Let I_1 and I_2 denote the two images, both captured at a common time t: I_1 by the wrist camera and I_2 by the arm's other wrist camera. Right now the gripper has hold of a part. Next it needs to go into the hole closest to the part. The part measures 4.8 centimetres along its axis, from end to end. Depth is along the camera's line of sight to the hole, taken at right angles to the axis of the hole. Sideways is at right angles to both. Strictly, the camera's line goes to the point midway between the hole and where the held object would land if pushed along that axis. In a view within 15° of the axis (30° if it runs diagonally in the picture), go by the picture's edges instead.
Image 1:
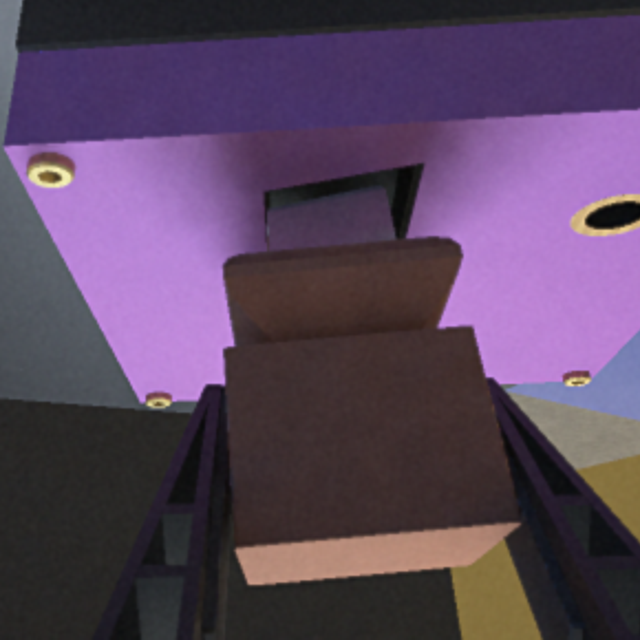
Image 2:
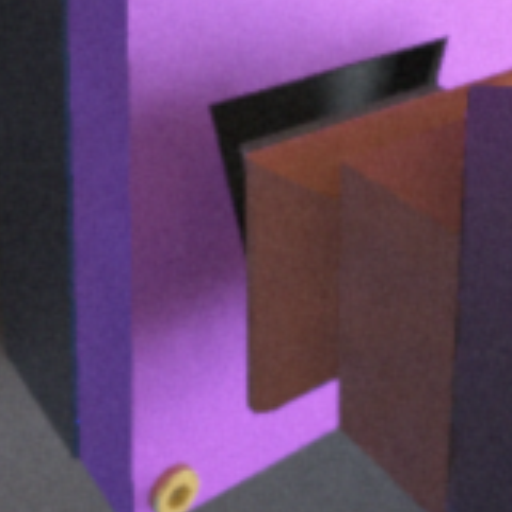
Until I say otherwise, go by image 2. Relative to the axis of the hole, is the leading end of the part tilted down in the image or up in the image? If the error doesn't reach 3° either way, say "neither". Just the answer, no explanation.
neither

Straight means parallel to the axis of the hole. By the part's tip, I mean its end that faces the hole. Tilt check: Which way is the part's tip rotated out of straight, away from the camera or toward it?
The tip is rotated 2° away from the camera.
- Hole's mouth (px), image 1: (337, 231)
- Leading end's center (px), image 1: (321, 238)
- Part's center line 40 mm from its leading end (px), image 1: (358, 494)
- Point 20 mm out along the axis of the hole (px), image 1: (350, 346)
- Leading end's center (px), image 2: (339, 170)
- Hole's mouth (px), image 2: (336, 146)
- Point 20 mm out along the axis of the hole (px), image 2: (433, 209)
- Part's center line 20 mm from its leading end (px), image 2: (435, 232)
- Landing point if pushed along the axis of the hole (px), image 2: (333, 165)
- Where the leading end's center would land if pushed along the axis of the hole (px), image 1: (320, 230)
